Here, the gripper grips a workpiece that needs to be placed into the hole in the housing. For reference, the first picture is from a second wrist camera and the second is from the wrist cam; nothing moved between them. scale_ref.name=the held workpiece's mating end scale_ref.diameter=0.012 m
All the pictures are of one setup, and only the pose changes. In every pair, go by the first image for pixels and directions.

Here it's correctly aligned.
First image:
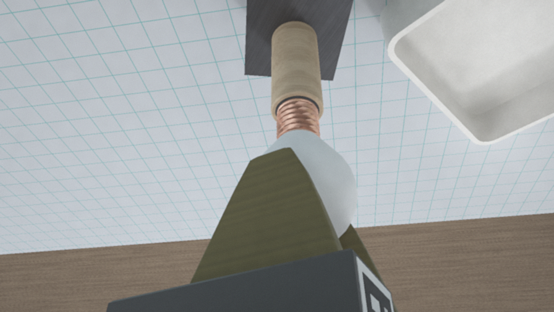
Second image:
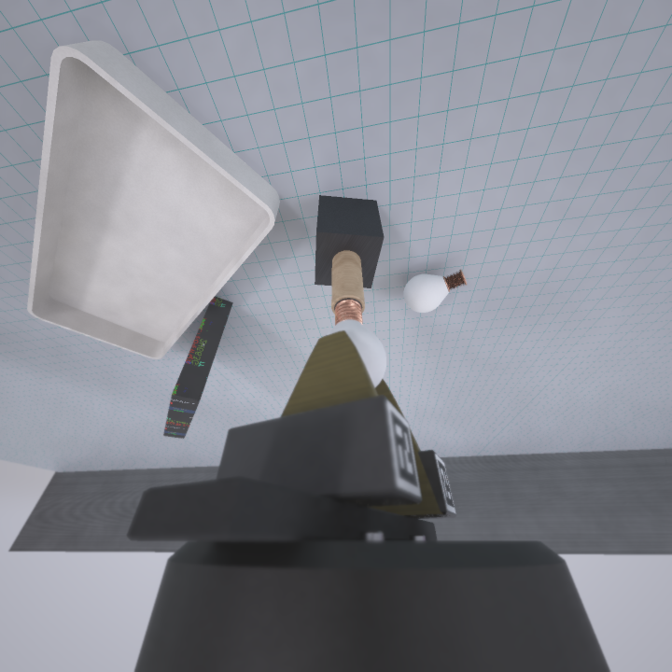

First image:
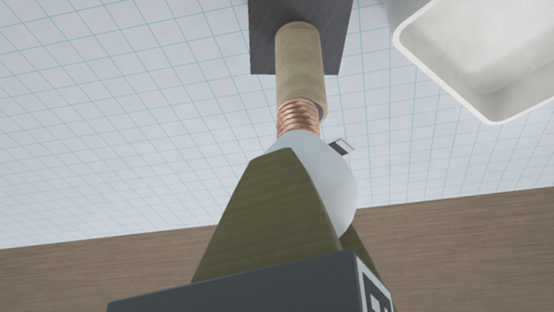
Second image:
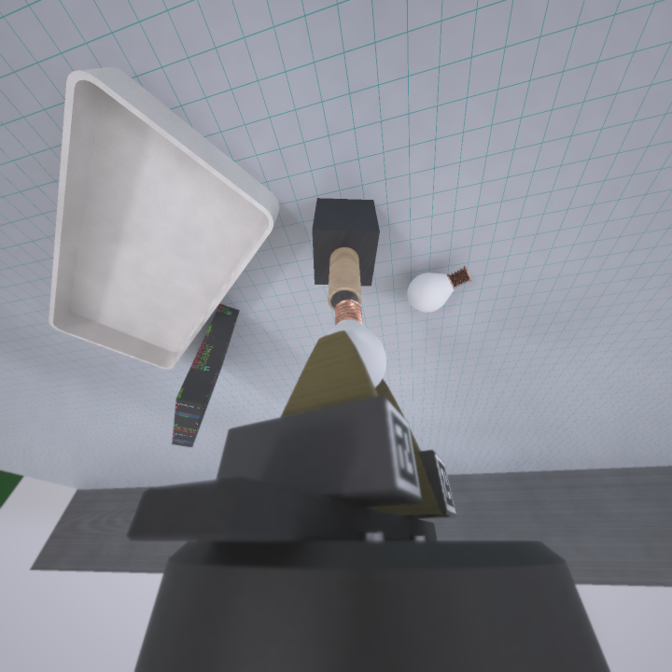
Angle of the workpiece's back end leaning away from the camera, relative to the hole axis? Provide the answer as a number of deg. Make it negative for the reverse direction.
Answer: -4
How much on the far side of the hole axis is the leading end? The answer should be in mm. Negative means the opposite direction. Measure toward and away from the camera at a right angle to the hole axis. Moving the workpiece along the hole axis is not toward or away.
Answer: -2.9
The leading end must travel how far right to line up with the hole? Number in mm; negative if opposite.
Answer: +1.4
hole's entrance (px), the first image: (302, 114)
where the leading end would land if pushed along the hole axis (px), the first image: (297, 108)
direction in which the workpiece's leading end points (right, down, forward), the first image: [0.00, -0.79, 0.62]

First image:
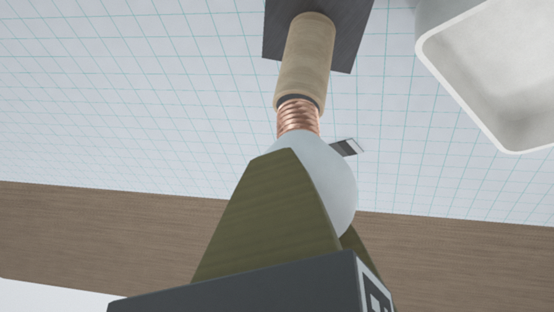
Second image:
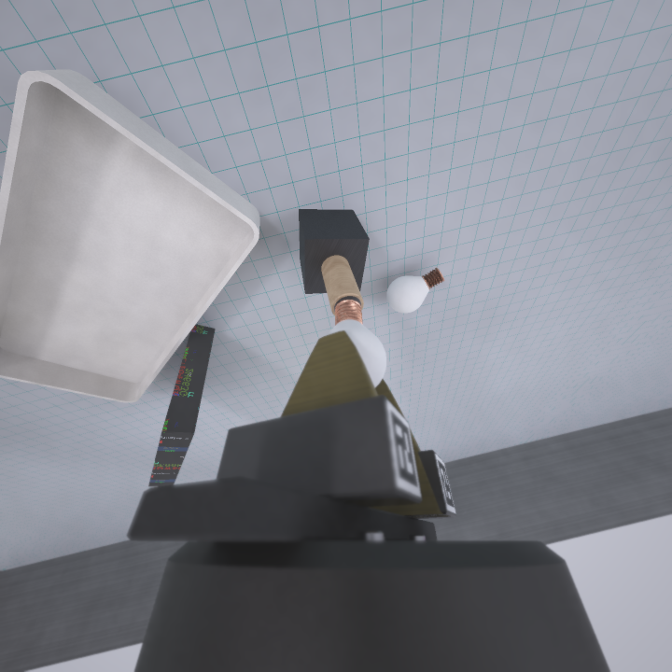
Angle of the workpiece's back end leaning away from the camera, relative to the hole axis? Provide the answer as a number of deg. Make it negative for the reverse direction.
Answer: -6
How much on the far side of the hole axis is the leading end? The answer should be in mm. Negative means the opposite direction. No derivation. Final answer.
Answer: +0.3
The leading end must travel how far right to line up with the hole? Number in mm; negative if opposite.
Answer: -0.1
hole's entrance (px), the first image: (297, 108)
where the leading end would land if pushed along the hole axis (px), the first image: (297, 108)
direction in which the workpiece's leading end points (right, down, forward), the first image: [0.00, -0.79, 0.62]

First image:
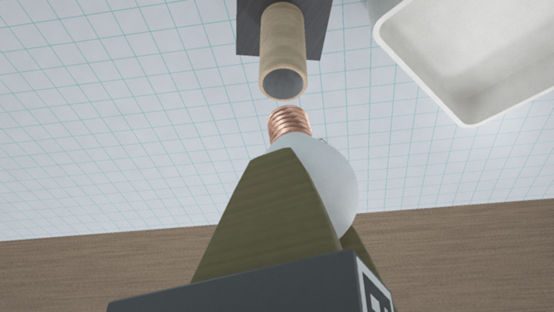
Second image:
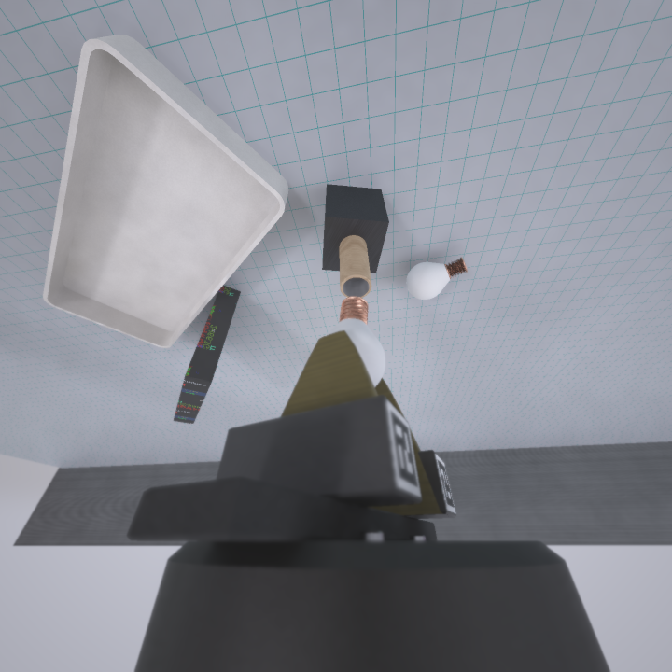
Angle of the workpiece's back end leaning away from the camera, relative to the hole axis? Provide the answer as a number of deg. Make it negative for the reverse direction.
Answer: -6
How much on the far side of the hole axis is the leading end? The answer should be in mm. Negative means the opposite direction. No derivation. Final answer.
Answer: +2.0
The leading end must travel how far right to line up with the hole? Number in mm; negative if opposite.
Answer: -1.1
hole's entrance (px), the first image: (283, 84)
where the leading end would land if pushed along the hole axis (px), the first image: (286, 89)
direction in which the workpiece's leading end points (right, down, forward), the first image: [-0.11, -0.71, 0.69]

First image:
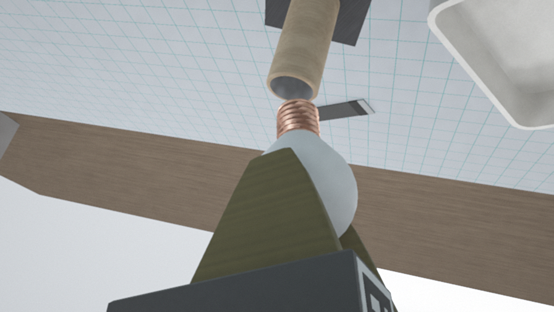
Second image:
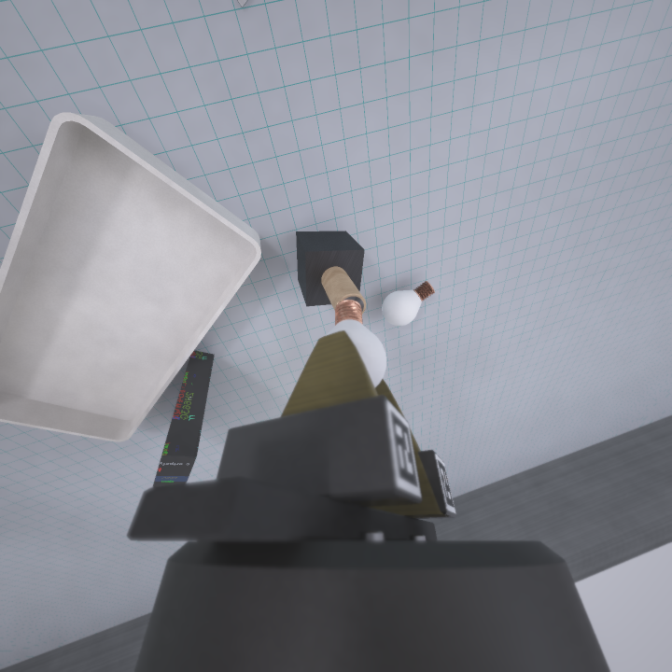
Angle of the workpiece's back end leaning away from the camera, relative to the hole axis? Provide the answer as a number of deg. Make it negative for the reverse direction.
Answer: -17
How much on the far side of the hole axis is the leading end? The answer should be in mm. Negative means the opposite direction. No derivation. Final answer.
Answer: +2.9
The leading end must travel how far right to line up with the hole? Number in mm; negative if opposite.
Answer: -3.3
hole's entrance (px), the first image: (291, 89)
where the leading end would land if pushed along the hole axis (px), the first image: (301, 97)
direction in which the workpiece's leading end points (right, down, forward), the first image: [0.00, -0.79, 0.62]
